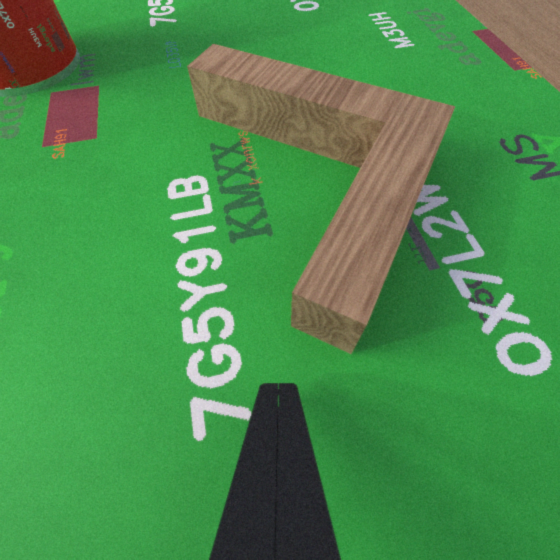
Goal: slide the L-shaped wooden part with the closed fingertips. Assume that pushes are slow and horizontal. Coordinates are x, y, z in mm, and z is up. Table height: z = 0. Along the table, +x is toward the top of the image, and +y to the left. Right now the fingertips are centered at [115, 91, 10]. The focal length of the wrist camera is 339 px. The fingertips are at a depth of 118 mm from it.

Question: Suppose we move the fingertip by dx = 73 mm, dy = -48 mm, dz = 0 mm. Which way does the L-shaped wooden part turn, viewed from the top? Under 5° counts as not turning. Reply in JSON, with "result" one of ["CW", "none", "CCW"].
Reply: {"result": "CCW"}

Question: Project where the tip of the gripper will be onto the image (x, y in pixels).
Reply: [384, 222]

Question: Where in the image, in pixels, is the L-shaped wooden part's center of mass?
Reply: [332, 153]

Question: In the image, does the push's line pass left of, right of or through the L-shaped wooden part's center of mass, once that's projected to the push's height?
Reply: Right of it

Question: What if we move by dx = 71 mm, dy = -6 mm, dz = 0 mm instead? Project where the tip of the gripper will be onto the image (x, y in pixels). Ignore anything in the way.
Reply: [291, 227]

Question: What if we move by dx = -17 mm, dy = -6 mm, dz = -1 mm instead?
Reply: [295, 440]

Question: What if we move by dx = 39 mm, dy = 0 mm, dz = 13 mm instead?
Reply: [278, 272]

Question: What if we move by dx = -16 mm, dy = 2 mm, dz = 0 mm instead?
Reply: [273, 437]
